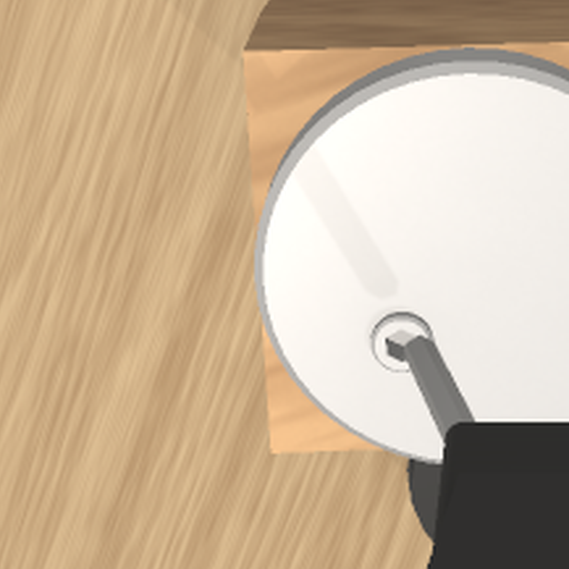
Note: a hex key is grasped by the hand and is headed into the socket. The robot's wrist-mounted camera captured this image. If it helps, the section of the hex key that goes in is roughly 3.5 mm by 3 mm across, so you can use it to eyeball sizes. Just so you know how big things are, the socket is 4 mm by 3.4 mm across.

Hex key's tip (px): x=419, y=349
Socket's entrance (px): x=401, y=345
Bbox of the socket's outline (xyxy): [385, 329, 418, 361]
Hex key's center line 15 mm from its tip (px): x=442, y=396
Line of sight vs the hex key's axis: 19°
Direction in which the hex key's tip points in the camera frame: [-0.21, -0.17, 0.96]
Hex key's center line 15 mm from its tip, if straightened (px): x=416, y=414
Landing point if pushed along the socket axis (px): x=420, y=330
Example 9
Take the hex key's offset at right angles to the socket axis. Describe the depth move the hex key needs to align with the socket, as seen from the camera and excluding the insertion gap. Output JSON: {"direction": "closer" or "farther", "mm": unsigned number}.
{"direction": "farther", "mm": 2}
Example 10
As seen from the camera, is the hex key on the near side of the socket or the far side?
near
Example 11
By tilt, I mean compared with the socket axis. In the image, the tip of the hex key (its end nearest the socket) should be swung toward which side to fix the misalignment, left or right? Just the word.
right
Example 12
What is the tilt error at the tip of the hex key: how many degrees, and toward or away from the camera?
8° away from the camera
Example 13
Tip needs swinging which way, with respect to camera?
Toward the camera.
